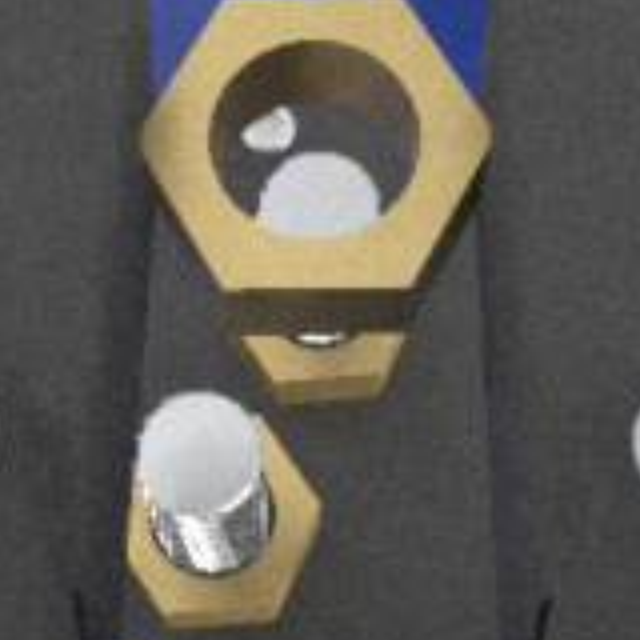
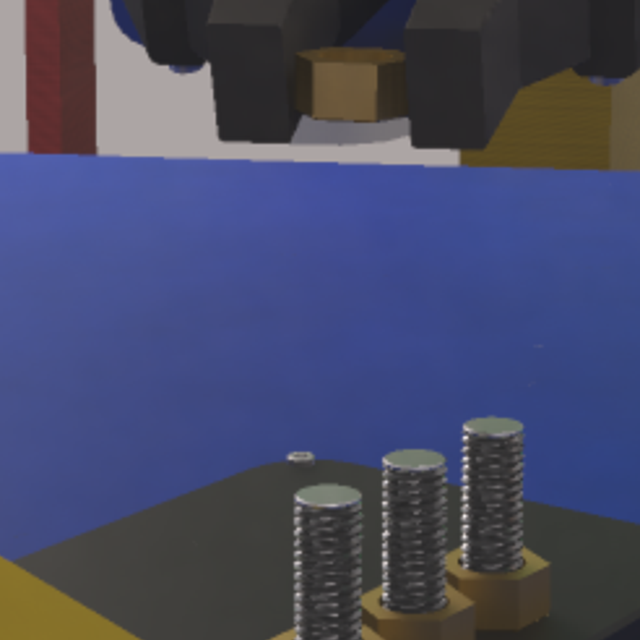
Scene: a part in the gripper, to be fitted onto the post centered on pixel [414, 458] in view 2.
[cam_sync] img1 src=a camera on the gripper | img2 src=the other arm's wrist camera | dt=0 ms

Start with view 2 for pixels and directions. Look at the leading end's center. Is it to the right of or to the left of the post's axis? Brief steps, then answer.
Leading end at (354, 113), post at (414, 458)
Gap along the axis ≈ 42.0 mm
Pushed straight on, it lands at (354, 459)
Its miss has a component of 60.4 px to the left
Scale that way ≈ 8.31 px/mm
Offset = 60.4 / 8.31 = 7.3 mm
Answer: Left
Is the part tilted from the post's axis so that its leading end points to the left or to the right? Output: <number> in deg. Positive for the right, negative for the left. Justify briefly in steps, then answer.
Leading end at (354, 113)
10 mm back along its center line: (355, 28)
If it were straight, that would be at (354, 28)
The difference has a component of 1.4 px to the right
At about 8.55 px/mm, that's 1.4 / 8.55 = 0.2 mm
Its top leans asin(0.2 / 10) = 1° that way, so its leading end points to the left
Answer: -1
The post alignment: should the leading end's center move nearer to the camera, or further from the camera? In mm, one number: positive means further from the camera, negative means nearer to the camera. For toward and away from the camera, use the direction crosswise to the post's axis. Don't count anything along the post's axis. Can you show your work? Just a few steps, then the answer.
View 2: leading end at (354, 113), post at (414, 458)
View 1: leading end at (317, 194), post at (199, 452)
Let g be the gap along the axis, d the offset away from view 2's camera, and s the offset to the right in view 2
s ≈ -7.3 mm
In view 2 it looks 40.0 mm out along the axis: 0.96 g + 0.29 d = 40.0
In view 1 it looks 9.7 mm out along the axis: 0.23 g - 0.97 d + 0.04 s = 9.7
Solving: g = 41.8 mm, d = -0.4 mm
Answer: 0.4
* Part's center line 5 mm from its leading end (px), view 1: (315, 152)
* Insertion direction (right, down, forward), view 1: [0.03, 0.45, 0.89]
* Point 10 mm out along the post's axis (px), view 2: (415, 377)
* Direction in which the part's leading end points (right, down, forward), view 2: [-0.02, 0.99, 0.17]
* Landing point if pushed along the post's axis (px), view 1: (315, 424)
